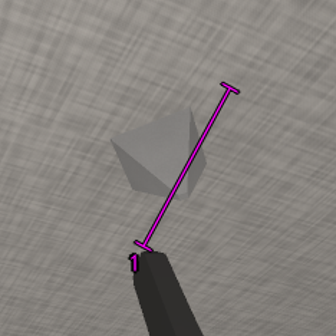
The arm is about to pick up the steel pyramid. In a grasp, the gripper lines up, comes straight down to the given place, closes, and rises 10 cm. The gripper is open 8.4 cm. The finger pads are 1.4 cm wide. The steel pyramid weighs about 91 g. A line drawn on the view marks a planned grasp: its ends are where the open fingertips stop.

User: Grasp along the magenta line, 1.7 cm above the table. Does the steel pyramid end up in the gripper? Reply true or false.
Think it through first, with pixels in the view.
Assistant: Open fingertips: (143, 246) and (230, 87)
Way in: clear.
The fingers overlap it by 1.0 cm from their tips.
They meet a corner or a slope.
That's too steep for friction to hold.
Answer: false
